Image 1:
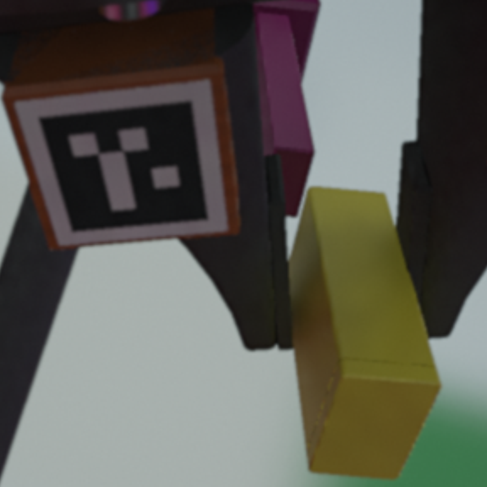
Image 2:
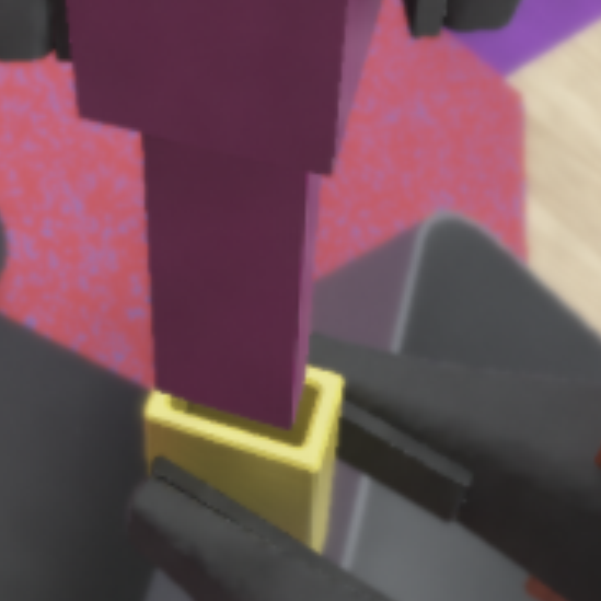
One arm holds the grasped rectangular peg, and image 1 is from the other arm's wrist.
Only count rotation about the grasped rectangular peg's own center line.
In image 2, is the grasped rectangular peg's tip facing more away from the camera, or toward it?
away
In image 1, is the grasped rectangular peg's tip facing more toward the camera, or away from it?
toward
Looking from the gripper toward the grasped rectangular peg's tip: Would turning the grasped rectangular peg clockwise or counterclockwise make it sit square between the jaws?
counterclockwise
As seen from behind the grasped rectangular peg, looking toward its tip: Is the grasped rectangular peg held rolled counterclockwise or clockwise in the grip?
clockwise
